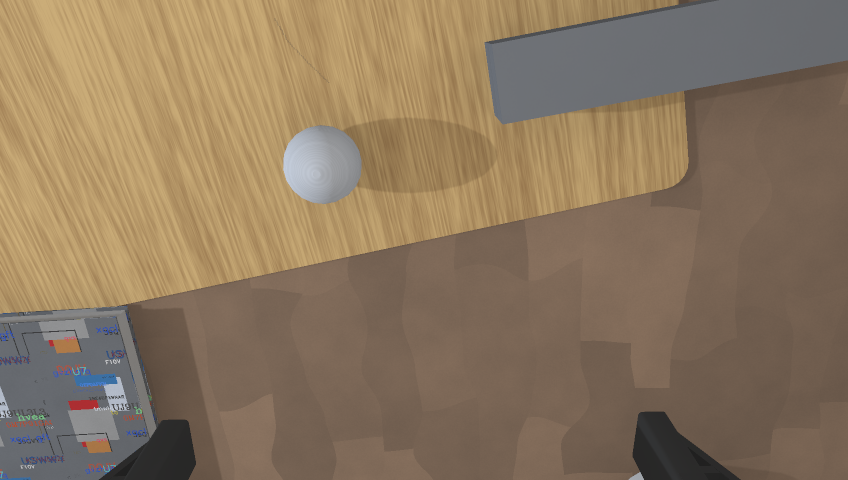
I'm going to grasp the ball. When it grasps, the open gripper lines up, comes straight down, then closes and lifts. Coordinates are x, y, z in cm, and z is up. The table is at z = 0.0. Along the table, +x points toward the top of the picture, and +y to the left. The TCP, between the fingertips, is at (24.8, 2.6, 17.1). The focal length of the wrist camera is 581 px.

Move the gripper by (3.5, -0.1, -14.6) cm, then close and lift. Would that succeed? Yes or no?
No

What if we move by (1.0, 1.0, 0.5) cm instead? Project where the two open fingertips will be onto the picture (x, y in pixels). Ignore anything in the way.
(136, 422) and (603, 414)

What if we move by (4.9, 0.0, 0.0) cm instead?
(161, 255) and (663, 248)

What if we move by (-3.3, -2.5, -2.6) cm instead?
(321, 473) and (672, 467)

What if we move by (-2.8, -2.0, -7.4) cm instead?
(325, 370) and (608, 365)
